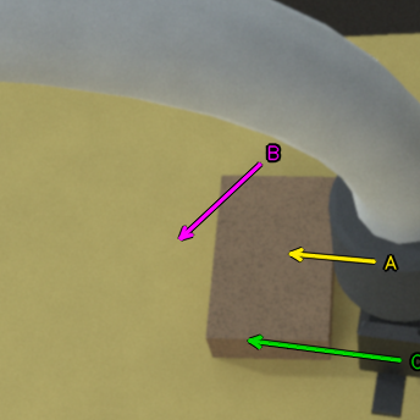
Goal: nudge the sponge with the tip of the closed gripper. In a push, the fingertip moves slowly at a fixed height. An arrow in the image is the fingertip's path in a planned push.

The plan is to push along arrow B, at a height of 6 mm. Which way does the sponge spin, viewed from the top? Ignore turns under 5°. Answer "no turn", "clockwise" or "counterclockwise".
counterclockwise
